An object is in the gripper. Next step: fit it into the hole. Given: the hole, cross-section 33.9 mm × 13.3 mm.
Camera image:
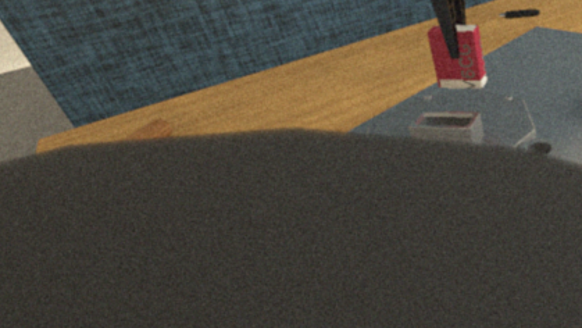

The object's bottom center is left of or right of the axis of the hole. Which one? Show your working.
Bottom at (463,84), hole at (444,119)
Gap along the axis ≈ 6.7 mm
Pushed straight in, it lands at (464,93)
Its miss has a component of 24.8 px right
Scale that way ≈ 1.46 px/mm
Offset = 24.8 / 1.46 = 17.0 mm
=> Right

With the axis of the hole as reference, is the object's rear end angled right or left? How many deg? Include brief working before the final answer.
Bottom at (463,84)
10 mm back along its center line: (460,71)
If it were straight, that would be at (460,71)
The difference has a component of 0.0 px left
At about 1.43 px/mm, that's 0.0 / 1.43 = 0.0 mm
Its rear end leans asin(0.0 / 10) = 0° that way
=> 0°

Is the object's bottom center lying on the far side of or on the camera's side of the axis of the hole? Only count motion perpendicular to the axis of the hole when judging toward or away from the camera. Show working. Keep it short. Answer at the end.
Bottom at (463,84), hole at (444,119)
Gap along the axis ≈ 6.7 mm
Pushed straight in, it lands at (464,93)
Its miss has a component of 22.1 px away from the camera
Scale that way ≈ 0.64 px/mm
Offset = 22.1 / 0.64 = 34.5 mm
=> Far side

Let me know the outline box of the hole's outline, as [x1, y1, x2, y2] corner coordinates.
[416, 113, 471, 124]

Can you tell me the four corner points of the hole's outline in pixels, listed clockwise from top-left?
(424,113), (471,114), (465,124), (416,123)

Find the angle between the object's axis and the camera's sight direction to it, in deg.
66°

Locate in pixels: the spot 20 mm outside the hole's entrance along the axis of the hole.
(438,91)

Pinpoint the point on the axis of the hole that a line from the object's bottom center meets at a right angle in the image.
(442,110)
